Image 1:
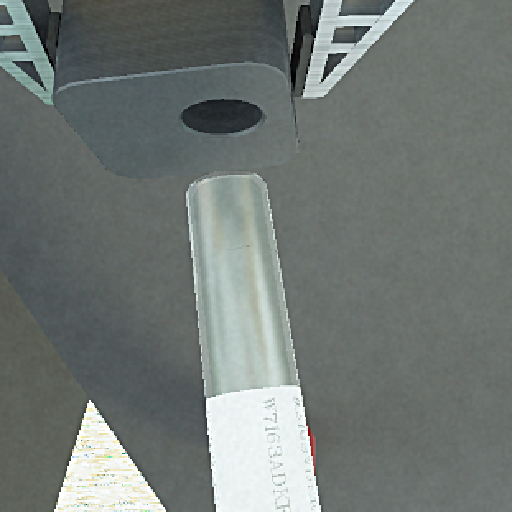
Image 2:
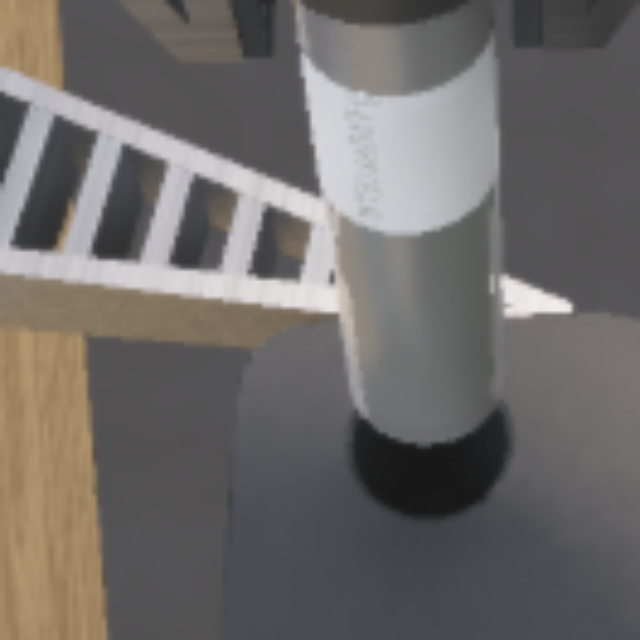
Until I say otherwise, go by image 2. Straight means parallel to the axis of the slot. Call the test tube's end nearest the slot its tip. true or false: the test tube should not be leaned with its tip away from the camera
false
